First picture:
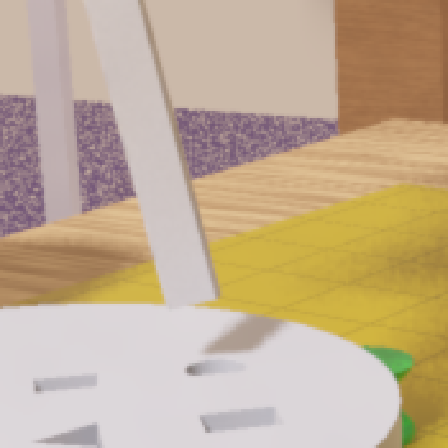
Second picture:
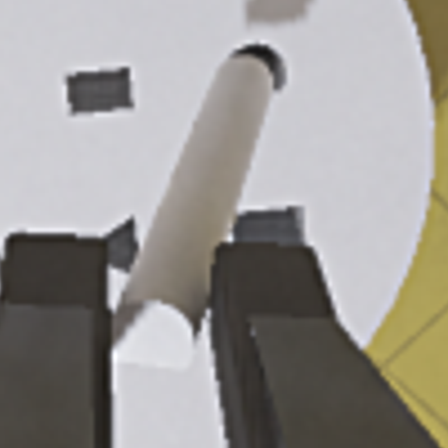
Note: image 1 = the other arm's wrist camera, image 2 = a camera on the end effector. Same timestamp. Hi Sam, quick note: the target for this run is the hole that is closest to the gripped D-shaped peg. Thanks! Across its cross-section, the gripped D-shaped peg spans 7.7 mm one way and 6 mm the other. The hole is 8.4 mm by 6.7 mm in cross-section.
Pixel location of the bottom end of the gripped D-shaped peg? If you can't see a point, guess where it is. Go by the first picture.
(193, 299)
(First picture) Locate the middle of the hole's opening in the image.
(215, 367)
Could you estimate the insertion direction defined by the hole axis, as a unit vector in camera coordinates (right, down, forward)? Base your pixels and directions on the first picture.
[0.02, 0.96, 0.28]
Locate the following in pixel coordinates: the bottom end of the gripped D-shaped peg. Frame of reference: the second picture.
(243, 84)
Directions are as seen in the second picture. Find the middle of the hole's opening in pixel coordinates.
(254, 74)
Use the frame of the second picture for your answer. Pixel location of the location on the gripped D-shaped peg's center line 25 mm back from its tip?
(217, 153)
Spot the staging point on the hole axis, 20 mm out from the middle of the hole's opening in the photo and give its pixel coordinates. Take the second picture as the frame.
(269, 121)
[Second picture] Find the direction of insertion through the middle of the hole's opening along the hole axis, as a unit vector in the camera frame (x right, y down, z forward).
[0.00, -0.31, 0.95]
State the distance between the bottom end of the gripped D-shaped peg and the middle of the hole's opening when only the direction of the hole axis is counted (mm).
10 mm
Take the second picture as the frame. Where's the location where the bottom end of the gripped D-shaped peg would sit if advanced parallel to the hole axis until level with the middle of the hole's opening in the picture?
(237, 63)
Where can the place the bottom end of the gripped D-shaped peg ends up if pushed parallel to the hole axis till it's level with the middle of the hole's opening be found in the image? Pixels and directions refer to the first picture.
(198, 365)
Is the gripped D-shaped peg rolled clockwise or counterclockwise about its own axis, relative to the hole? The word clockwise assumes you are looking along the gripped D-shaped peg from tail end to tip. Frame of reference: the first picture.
Clockwise
